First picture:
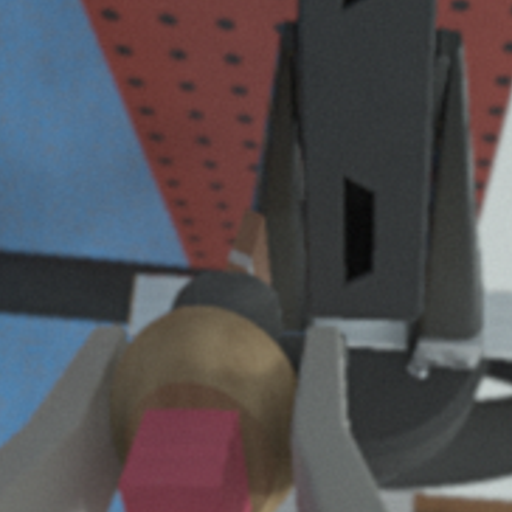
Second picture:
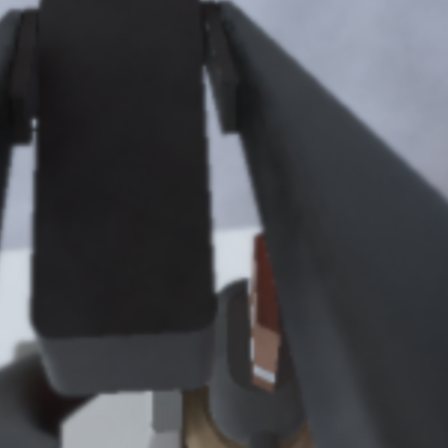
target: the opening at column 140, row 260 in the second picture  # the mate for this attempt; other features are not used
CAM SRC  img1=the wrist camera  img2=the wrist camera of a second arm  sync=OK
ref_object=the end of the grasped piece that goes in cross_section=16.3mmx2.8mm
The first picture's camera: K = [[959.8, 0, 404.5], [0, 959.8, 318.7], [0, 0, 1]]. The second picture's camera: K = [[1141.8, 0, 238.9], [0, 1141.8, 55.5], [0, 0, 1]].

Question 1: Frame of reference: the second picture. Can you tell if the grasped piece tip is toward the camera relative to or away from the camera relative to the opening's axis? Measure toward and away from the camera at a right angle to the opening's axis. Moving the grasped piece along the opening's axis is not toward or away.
Toward
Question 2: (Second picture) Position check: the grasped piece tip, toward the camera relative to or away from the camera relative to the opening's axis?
Toward
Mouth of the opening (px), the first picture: (357, 233)
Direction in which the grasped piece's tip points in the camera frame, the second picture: [0.02, -0.59, -0.81]
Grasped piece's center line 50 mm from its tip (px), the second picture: (254, 407)
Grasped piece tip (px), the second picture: (265, 278)
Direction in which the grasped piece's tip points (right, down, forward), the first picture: [0.02, -0.59, 0.81]
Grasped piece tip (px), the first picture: (259, 249)
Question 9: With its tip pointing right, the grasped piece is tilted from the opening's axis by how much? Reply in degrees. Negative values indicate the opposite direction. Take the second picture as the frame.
-1.0
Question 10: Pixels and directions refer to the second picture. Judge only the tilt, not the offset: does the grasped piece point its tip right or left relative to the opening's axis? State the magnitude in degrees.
Left, 1.0 degrees
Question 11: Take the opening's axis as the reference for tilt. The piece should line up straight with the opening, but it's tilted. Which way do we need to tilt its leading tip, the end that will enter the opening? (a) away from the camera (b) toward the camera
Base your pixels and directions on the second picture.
b
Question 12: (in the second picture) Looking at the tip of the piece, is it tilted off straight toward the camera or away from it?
Away
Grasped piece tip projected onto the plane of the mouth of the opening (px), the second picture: (265, 277)
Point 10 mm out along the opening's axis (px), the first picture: (354, 263)
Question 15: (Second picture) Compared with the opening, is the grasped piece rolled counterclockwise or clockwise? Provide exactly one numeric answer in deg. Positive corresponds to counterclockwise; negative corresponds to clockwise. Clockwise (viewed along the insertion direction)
1.7
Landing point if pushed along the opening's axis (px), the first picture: (259, 247)
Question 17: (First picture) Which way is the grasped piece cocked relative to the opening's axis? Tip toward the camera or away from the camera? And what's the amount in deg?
Toward, 3.9 degrees
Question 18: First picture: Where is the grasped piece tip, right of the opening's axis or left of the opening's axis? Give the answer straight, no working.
Left
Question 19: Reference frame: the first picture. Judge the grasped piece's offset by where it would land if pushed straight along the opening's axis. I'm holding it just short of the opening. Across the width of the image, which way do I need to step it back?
To the right.
